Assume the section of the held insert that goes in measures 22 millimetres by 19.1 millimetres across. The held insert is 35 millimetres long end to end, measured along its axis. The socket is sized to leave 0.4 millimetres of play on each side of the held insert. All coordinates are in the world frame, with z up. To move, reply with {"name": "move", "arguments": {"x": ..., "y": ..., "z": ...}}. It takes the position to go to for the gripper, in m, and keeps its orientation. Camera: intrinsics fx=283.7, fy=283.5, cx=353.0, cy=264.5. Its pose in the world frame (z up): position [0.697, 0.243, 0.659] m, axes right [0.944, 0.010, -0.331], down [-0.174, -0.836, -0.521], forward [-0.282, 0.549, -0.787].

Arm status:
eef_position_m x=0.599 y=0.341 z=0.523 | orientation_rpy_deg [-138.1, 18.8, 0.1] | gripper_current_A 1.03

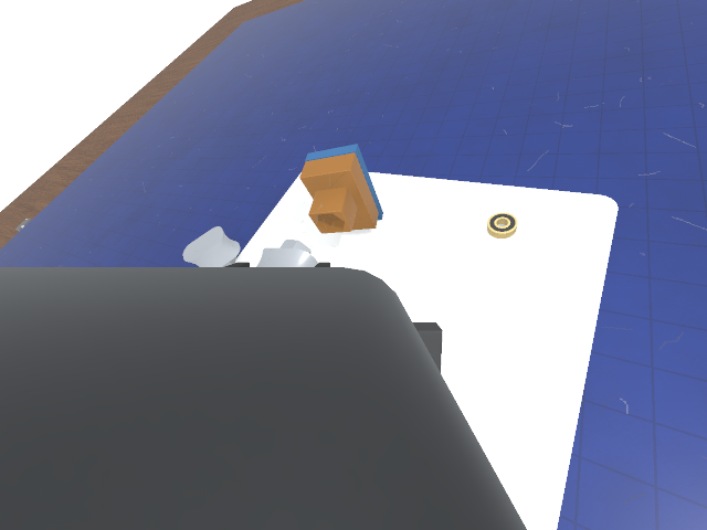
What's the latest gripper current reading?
1.03 A
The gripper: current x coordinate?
0.599 m
